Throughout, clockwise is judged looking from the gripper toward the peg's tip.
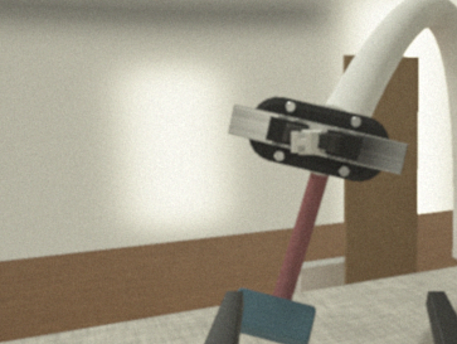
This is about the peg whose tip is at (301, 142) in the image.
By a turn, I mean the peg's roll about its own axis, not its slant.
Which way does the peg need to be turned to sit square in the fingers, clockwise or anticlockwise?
anticlockwise
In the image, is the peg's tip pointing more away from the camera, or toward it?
toward
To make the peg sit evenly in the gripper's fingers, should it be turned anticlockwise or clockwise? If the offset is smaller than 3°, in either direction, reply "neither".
anticlockwise
